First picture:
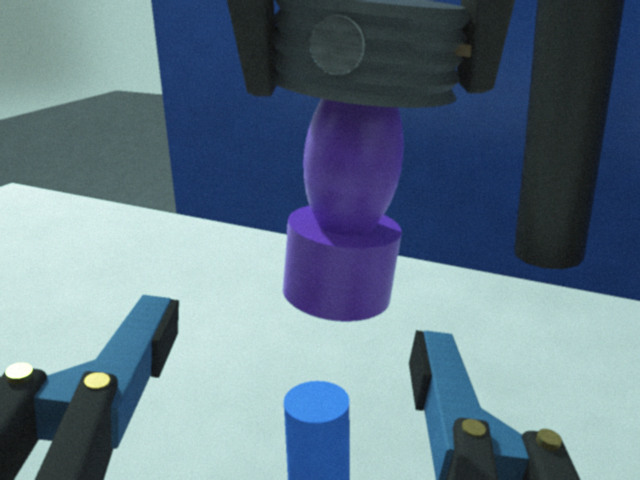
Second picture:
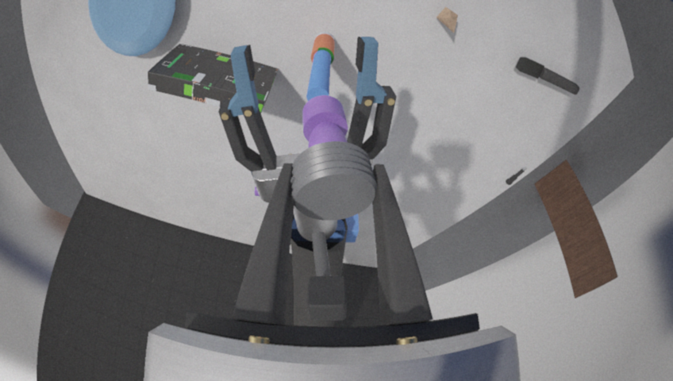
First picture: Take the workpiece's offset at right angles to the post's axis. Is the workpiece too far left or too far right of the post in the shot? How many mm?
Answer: Right, 4.3 mm

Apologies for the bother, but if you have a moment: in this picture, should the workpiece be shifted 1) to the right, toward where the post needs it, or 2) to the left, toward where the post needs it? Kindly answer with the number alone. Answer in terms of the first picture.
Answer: 2

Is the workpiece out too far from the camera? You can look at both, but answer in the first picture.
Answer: Yes

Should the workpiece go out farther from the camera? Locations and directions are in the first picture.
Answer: No

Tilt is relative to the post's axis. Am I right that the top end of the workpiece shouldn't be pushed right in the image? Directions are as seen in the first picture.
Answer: Yes
